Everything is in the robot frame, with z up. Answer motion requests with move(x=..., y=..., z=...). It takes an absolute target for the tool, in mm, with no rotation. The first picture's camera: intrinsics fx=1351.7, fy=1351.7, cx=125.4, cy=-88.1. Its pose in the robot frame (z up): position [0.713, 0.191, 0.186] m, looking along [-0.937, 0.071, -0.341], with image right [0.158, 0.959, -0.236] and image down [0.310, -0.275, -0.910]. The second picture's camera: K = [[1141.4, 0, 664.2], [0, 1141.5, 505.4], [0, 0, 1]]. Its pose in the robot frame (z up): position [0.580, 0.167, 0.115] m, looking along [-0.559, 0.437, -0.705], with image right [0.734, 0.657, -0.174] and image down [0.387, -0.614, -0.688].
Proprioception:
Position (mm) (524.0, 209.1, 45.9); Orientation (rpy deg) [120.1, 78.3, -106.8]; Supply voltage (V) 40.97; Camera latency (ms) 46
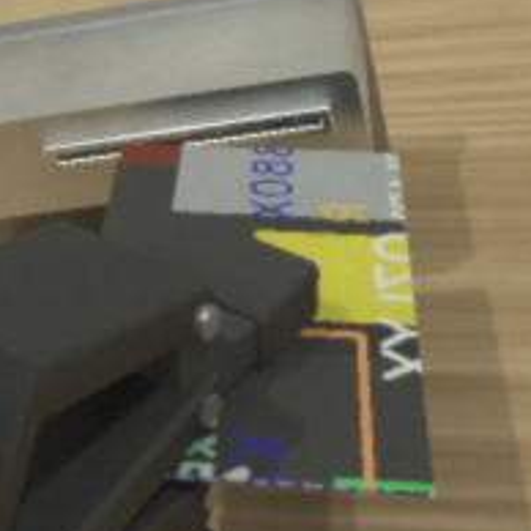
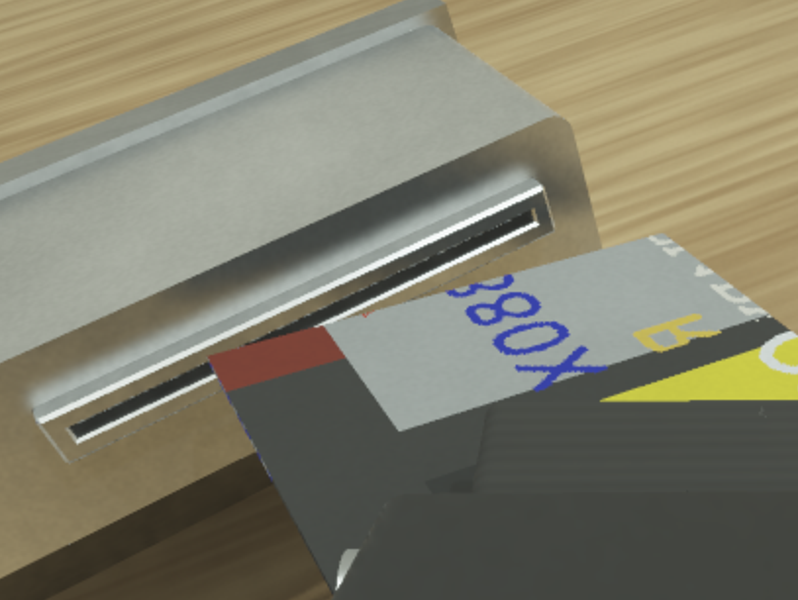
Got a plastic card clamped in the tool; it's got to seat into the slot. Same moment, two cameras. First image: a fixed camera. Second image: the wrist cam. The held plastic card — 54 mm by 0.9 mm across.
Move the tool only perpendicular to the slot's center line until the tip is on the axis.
move(x=519.8, y=195.2, z=47.6)
